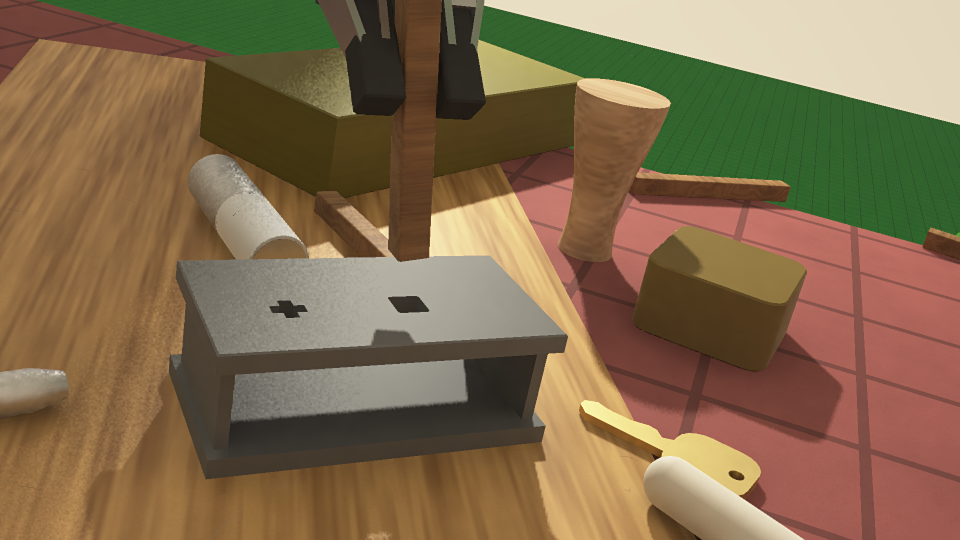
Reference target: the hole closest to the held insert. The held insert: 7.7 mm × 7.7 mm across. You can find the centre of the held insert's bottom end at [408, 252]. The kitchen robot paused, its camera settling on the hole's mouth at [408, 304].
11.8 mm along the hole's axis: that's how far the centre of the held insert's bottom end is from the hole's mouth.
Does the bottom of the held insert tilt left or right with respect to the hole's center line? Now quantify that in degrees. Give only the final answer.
Right, 7 deg
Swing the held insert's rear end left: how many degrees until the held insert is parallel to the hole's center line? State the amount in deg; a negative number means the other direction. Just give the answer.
-7
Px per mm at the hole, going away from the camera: 1.9
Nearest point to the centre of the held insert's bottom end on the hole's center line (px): [416, 258]
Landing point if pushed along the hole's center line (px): [400, 298]
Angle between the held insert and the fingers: 45 deg
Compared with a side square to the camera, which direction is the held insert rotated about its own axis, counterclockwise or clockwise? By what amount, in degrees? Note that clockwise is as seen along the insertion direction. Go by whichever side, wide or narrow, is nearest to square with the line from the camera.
Counterclockwise, 22 deg
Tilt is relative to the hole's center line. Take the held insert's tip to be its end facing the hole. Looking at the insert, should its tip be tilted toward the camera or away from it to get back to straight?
toward
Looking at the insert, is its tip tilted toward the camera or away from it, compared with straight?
away
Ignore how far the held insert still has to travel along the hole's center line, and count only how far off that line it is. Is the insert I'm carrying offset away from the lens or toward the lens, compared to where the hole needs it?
It's offset away from the lens.
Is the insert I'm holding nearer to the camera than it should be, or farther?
It's farther than it should be.
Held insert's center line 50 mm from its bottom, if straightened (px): [445, 40]
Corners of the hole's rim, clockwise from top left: [386, 296], [418, 295], [430, 311], [398, 313]
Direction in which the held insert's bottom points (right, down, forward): [-0.07, 0.89, 0.45]
